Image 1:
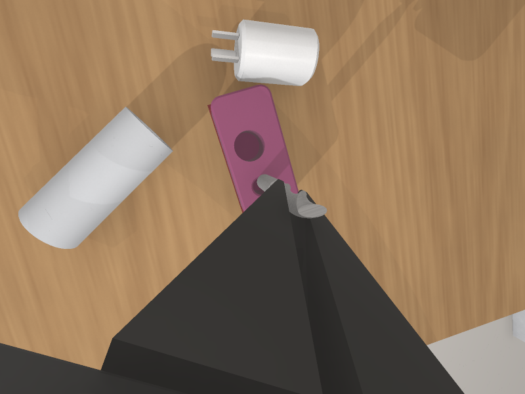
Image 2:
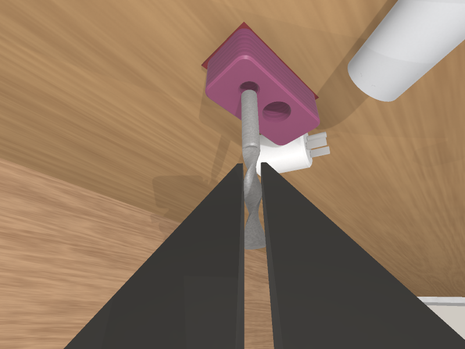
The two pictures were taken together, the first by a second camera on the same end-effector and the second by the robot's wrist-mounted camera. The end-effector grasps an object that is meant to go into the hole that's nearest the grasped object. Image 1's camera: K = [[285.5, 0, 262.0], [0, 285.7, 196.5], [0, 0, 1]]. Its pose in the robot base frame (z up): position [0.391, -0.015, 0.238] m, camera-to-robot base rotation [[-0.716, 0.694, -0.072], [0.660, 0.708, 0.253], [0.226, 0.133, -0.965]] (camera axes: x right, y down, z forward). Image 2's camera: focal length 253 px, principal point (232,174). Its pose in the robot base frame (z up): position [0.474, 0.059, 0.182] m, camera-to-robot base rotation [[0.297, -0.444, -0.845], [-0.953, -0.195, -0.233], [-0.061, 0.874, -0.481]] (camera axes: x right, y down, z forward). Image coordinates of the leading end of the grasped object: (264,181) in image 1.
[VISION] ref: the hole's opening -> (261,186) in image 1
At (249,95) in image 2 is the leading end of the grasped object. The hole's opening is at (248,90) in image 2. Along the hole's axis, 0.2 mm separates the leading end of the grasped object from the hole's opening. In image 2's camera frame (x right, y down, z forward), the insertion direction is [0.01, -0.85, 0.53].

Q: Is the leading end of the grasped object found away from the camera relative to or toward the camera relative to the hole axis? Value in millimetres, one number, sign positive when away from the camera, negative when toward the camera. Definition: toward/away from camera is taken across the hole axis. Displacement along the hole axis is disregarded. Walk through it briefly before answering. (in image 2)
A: Leading end at (249,95), hole at (248,90)
Gap along the axis ≈ 0.2 mm
Pushed straight in, it lands at (249,94)
Its miss has a component of 4.4 px away from the camera
Scale that way ≈ 1.35 px/mm
Offset = 4.4 / 1.35 = 3.3 mm
So: 3.3
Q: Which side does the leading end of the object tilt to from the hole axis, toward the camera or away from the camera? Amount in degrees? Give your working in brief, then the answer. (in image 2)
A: Leading end at (249,95)
50 mm back along its center line: (251,164)
If it were straight, that would be at (251,164)
The difference has a component of 0.2 px away from the camera
At about 1.14 px/mm, that's 0.2 / 1.14 = 0.2 mm
Its rear end leans asin(0.2 / 50) = 0° that way
So: 0°
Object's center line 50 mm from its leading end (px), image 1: (282,192)
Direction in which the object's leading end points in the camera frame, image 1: [-0.16, -0.15, 0.98]
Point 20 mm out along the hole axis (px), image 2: (249,115)
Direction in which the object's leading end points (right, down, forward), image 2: [0.01, -0.85, 0.52]
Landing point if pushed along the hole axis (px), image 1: (264,181)
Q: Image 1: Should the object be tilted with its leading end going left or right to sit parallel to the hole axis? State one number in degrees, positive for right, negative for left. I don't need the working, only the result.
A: 0
